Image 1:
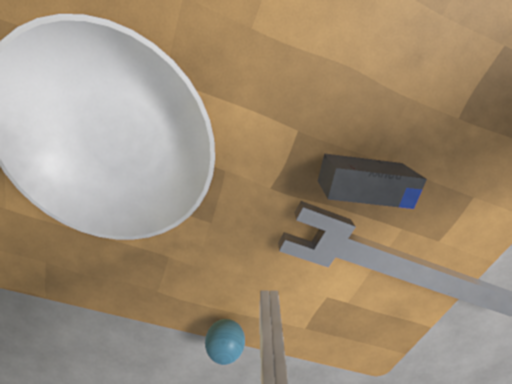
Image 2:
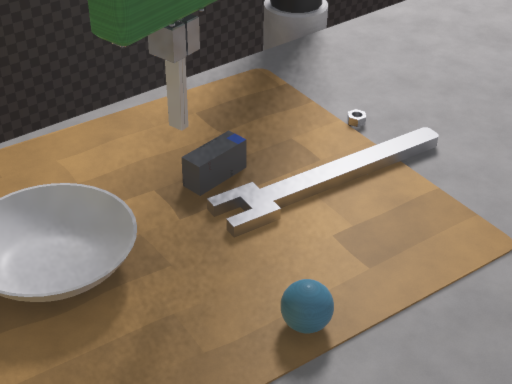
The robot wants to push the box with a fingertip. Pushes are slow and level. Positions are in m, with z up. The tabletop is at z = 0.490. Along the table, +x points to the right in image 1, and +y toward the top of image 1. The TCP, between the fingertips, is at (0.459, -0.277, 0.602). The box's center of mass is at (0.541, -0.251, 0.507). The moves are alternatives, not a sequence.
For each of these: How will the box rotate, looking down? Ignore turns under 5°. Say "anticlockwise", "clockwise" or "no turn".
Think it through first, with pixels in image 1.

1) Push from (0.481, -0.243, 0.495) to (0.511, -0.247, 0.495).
Center of mass: (367, 180)
Path: (289, 165) to (325, 169)
The line of the push goes through the center of mass.
That leaves almost no lever to turn it.
Answer: no turn

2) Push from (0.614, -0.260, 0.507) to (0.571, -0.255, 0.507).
Center of mass: (367, 180)
Path: (456, 190) to (404, 184)
The line of the push goes through the center of mass.
That leaves almost no lever to turn it.
Answer: no turn
